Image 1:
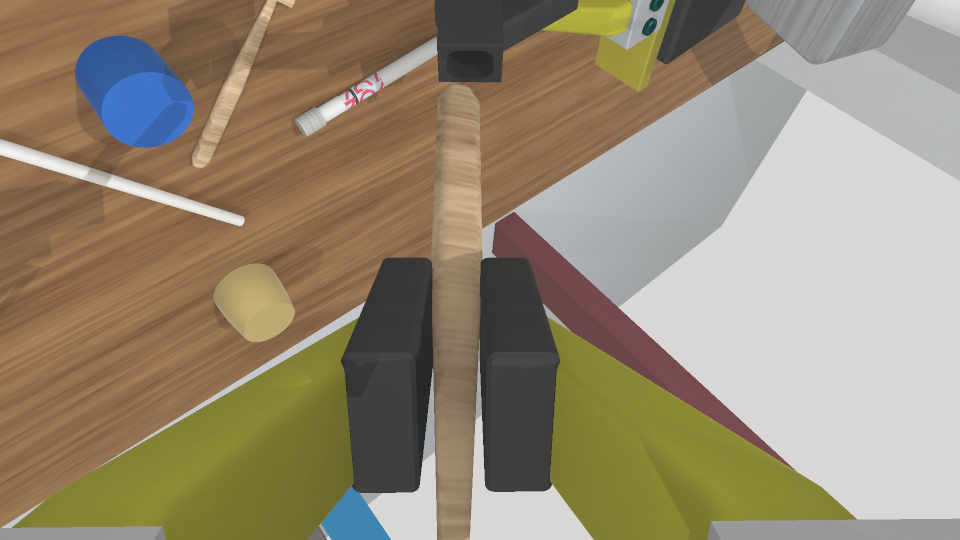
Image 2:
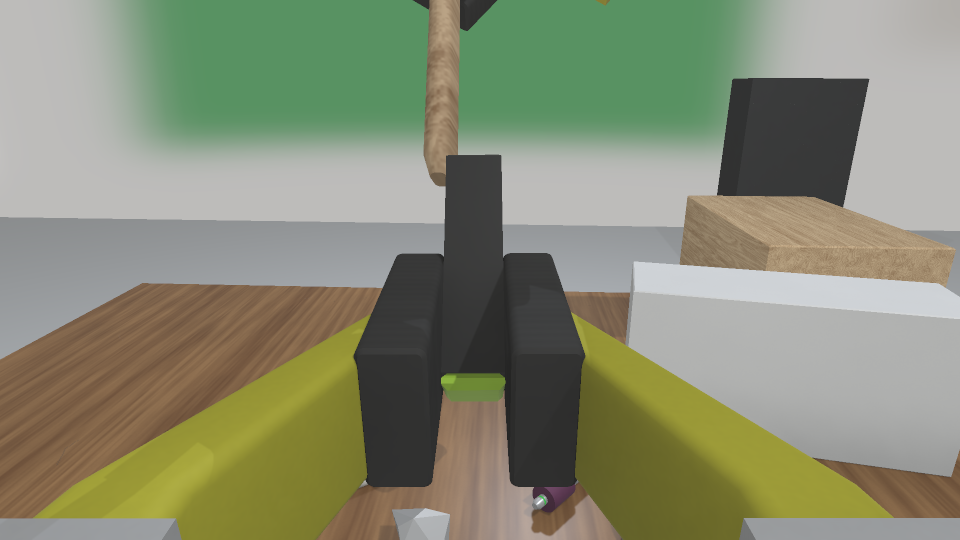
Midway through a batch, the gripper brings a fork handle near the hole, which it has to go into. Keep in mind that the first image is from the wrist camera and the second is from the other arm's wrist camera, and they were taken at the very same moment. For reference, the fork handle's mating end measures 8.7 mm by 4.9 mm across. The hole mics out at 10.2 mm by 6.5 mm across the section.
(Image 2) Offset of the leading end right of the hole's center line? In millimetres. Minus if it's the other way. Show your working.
Leading end at x=440, y=179, hole at x=474, y=173
Gap along the axis ≈ 0.2 mm
Pushed straight in, it lands at x=440, y=180
Its miss has a component of 34.2 px left
Scale that way ≈ 5.66 px/mm
Offset = 34.2 / 5.66 = 6.0 mm
Answer: -6.0

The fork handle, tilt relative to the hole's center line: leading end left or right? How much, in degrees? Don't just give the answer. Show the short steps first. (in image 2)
Leading end at x=440, y=179
30 mm back along its center line: x=443, y=46
If it were straight, that would be at x=443, y=46
The difference has a component of 0.0 px right
At about 5.07 px/mm, that's 0.0 / 5.07 = 0.0 mm
Its tail end leans asin(0.0 / 30) = 0° that way
Answer: 0 deg

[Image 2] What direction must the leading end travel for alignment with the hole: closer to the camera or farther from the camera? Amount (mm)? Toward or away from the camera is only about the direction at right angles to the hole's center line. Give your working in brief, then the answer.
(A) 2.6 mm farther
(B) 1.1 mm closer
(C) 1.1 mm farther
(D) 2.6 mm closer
Image 2: leading end at x=440, y=179, hole at x=474, y=173
Image 1: leading end at x=458, y=90, hole at x=470, y=64
Let g be the gap along the axis, d the offset away from image 2's camera, and s the offset to the right in image 2
s ≈ -6.0 mm
In image 2 it looks -1.1 mm out along the axis: 0.86 g - 0.51 d - 0.02 s = -1.1
In image 1 it looks -2.3 mm across the axis (right is positive): -1.0 d - 0.05 s = -2.3
Solving: g = 0.1 mm, d = 2.6 mm
Answer: D

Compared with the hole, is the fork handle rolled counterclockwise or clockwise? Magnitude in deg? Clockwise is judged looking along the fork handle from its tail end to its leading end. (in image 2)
16 deg clockwise

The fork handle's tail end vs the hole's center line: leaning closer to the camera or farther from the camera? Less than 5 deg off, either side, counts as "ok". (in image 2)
ok

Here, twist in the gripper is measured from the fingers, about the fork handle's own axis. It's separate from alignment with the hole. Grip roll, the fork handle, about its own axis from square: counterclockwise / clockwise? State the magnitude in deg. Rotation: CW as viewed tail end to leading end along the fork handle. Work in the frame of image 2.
16 deg clockwise
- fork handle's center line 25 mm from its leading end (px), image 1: x=457, y=182
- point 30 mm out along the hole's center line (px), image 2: x=474, y=38
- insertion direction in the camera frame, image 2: [0.00, 0.93, -0.36]
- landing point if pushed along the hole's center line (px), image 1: x=458, y=89
